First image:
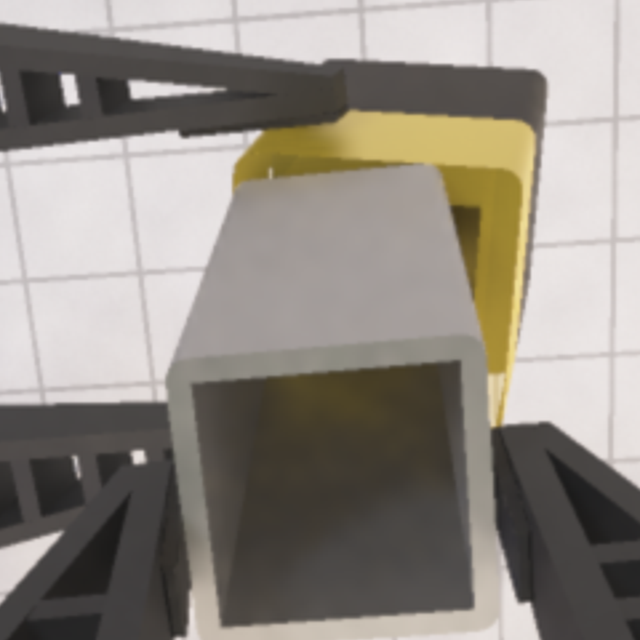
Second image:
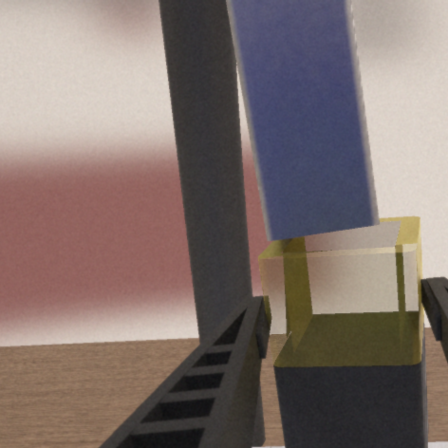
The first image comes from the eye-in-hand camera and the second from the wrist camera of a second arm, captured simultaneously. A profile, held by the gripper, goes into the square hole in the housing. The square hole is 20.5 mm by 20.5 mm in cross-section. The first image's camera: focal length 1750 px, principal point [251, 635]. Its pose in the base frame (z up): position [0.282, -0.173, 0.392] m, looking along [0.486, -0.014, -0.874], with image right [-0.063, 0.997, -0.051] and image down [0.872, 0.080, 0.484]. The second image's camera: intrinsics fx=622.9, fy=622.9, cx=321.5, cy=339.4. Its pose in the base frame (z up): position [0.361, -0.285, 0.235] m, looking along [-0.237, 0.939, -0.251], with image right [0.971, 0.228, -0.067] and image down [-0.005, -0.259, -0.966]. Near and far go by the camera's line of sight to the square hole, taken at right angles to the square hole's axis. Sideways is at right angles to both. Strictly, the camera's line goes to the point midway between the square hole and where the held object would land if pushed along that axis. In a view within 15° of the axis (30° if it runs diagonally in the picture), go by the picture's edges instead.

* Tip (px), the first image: [344, 276]
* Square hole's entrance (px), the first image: [369, 303]
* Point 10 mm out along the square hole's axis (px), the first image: [355, 335]
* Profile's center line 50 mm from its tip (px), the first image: [338, 431]
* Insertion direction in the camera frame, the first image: [0.19, -0.47, 0.86]
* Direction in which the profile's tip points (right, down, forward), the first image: [0.06, -0.41, 0.91]
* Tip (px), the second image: [325, 228]
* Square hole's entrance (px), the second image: [344, 235]
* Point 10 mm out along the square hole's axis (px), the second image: [340, 183]
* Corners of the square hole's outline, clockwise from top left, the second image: [303, 226], [401, 220], [394, 246], [280, 252]
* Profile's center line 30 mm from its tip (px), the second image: [300, 58]
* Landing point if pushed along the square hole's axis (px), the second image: [326, 239]
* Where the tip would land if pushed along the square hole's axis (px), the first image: [347, 270]
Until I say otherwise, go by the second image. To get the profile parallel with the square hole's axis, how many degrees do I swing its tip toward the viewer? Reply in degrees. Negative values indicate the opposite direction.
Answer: -8.5
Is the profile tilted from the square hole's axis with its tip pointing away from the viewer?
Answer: No
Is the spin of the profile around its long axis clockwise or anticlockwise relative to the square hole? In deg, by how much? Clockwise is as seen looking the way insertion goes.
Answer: Anticlockwise, 7.5 degrees
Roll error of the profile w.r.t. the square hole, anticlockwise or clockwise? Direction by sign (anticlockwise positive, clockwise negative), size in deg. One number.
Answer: 7.5
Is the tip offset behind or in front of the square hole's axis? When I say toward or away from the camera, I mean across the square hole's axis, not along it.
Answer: In front
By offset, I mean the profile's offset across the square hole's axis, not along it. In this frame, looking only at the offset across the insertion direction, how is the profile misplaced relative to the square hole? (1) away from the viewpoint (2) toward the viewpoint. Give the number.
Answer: 2
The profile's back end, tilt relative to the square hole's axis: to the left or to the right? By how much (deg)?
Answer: Left, 3.1 degrees
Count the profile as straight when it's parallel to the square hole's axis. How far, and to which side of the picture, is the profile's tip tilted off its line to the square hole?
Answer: 3.1° to the right
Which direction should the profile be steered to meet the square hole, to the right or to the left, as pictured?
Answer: It should be steered to the right.
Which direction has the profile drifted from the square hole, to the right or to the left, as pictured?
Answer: It has drifted to the left.
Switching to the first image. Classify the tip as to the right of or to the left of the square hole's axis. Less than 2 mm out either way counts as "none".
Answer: Left
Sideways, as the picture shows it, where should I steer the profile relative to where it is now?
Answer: Further right
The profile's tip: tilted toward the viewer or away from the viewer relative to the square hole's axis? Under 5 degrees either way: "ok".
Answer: Away
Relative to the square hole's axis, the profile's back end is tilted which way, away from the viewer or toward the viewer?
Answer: Toward
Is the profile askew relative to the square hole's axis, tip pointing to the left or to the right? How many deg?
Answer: Left, 5.6 degrees
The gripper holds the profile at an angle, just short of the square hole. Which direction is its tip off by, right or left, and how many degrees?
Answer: Left, 5.6 degrees
